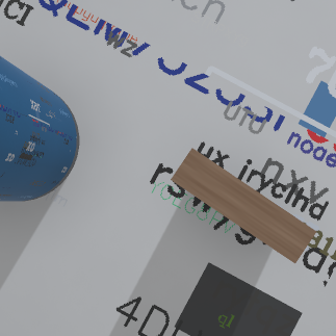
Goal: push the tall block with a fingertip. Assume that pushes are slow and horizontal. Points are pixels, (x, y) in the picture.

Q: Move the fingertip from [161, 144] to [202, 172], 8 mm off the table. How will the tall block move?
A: It slides along with almost no turn.
